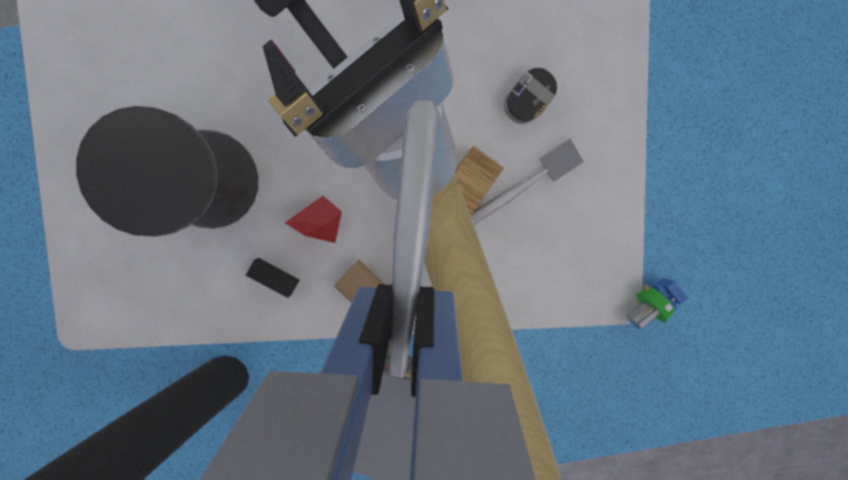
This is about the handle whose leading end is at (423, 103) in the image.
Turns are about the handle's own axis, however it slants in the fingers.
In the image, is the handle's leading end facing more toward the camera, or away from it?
away

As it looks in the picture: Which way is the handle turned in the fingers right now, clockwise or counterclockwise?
counterclockwise

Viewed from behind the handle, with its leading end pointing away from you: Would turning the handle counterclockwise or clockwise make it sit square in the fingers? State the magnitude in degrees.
18 degrees clockwise

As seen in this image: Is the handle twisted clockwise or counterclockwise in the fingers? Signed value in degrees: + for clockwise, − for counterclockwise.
-18
